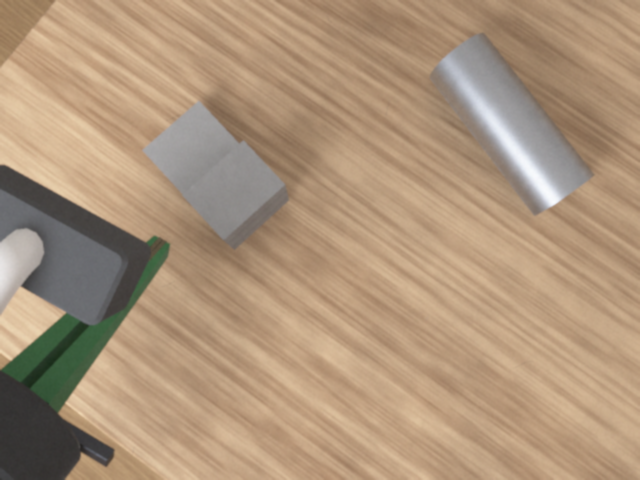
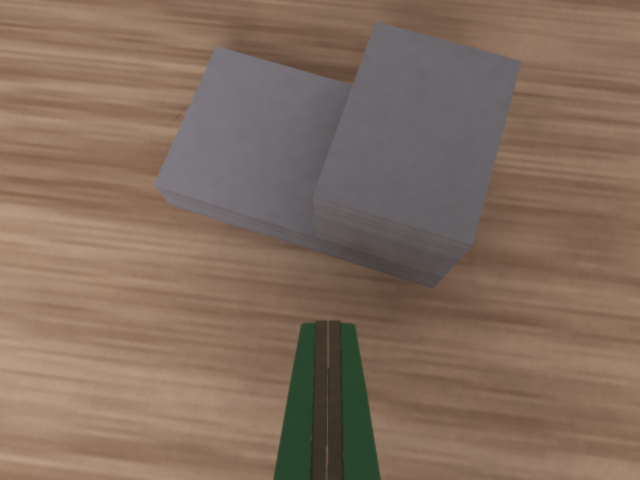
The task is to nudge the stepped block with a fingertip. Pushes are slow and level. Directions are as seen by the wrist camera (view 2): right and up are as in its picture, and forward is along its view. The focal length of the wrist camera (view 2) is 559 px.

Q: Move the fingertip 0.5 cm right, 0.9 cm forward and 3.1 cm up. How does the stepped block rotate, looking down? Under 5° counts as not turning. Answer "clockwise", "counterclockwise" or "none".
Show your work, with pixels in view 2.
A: The push goes from (327, 337) to (349, 194).
In view 2, it goes mostly up.
The center of mass is at (359, 160). Projected to the push's height, it's at (364, 122).
The push's line passes through the center of mass.
Pushing up, through the center of mass, slides it with almost no turn.
Answer: none
